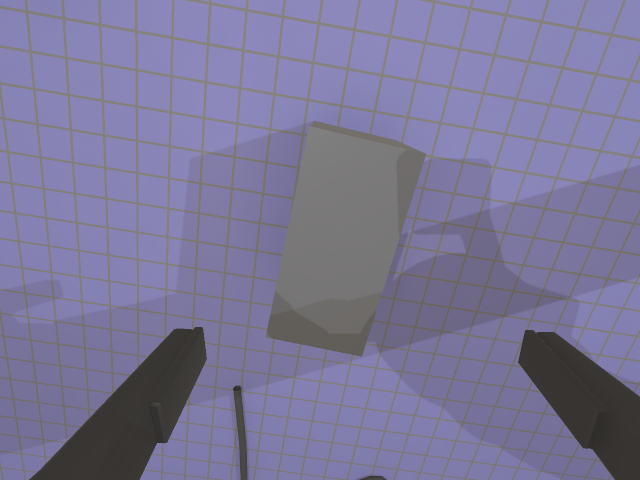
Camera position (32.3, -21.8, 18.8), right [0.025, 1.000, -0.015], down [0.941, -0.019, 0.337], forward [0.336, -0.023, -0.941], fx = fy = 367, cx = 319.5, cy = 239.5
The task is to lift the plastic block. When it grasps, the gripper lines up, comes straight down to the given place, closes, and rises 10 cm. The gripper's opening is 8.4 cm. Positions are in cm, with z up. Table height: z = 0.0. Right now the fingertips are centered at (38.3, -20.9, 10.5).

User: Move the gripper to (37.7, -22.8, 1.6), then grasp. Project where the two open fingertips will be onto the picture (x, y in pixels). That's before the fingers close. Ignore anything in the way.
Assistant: (221, 226) and (392, 226)

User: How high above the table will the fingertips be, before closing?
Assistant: 1.6 cm

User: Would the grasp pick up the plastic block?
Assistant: Yes

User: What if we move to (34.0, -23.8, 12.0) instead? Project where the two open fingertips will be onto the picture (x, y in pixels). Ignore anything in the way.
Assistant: (1, 205) and (440, 207)

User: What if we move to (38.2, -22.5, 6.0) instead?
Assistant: (201, 272) and (420, 273)
